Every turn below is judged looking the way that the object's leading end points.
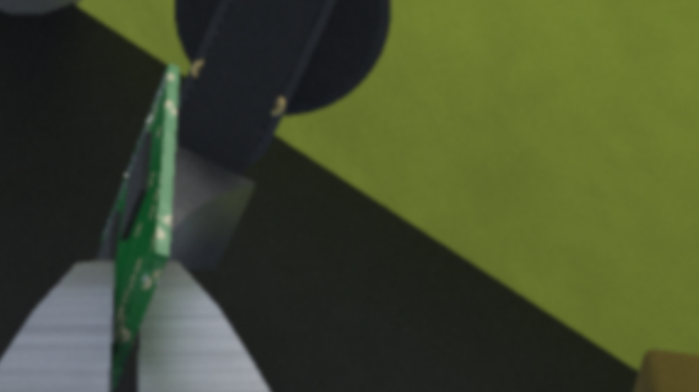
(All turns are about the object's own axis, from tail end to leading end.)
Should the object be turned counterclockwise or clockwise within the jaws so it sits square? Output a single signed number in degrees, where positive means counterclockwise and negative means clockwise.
20
